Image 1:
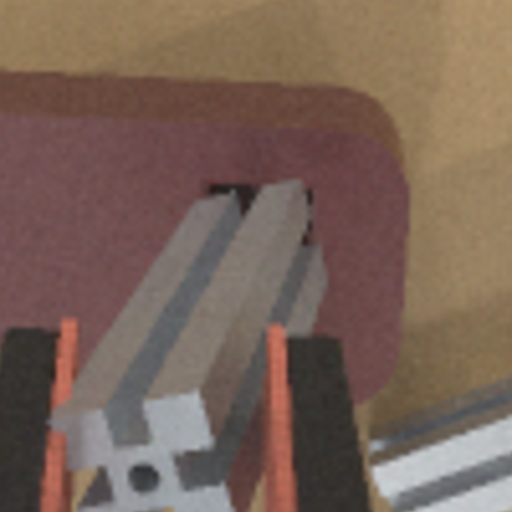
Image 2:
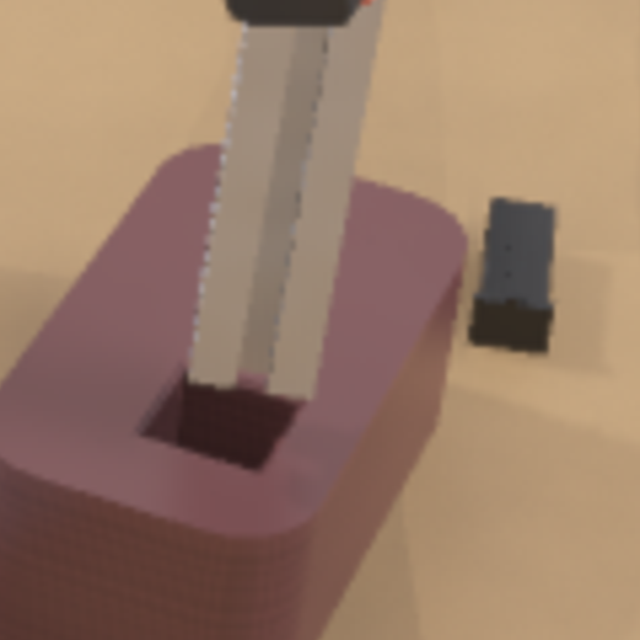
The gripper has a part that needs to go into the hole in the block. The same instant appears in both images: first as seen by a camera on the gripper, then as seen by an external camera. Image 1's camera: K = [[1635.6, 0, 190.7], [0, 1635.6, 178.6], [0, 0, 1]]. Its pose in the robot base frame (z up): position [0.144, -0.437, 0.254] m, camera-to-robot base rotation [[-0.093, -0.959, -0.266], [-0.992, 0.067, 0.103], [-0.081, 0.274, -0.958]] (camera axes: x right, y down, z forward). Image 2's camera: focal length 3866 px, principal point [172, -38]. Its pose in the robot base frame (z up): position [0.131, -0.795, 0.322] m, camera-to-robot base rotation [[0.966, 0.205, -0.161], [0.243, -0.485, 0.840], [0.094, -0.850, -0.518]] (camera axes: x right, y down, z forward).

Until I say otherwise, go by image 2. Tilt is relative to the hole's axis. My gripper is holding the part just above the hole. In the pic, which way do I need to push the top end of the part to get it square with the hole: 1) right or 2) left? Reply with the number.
2
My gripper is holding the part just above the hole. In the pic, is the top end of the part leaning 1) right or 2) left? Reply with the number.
1
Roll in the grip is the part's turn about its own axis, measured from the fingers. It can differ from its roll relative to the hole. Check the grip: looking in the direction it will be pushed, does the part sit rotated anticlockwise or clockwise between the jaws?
It sits rotated anticlockwise between the jaws.
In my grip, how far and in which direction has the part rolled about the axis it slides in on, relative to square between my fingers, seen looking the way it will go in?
17.1° counterclockwise
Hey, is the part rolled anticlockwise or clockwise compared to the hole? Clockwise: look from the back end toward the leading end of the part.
Anticlockwise
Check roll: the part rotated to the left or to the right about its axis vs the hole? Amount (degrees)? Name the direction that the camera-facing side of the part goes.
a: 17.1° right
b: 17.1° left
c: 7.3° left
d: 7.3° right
a
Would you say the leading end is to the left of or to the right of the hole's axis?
Right
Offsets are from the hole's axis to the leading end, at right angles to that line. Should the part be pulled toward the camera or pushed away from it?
pushed
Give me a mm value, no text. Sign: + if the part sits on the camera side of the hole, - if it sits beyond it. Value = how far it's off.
1.8
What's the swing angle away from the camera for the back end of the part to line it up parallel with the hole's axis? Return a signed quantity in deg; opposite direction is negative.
-6.0
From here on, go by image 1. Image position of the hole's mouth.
[257, 238]
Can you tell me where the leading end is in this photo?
[262, 240]
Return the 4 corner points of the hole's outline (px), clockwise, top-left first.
[206, 185], [313, 190], [307, 291], [203, 285]
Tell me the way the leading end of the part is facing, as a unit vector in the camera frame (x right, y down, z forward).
[0.19, -0.26, 0.95]
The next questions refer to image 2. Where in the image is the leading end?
[252, 358]
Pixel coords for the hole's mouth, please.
[221, 415]
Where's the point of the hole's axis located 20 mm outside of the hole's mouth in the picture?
[238, 285]
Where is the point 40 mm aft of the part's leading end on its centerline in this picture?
[303, 69]
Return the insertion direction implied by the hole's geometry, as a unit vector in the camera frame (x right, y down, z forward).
[-0.09, 0.85, 0.52]
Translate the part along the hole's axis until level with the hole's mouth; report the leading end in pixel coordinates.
[243, 427]
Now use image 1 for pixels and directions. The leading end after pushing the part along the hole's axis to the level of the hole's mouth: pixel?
[265, 217]
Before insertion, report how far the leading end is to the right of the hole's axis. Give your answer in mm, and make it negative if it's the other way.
+0.7
